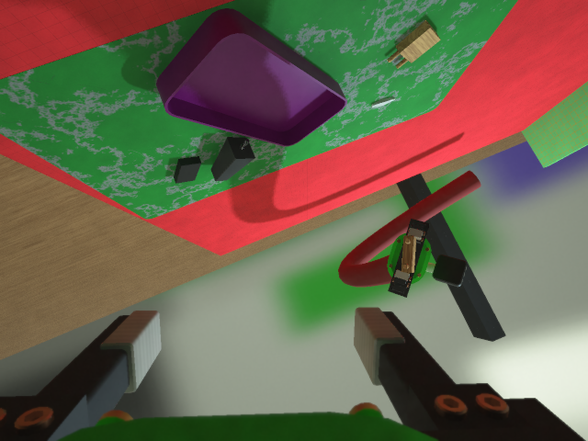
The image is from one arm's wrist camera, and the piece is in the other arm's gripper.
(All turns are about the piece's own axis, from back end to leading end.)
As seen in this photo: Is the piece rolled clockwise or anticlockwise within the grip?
anticlockwise
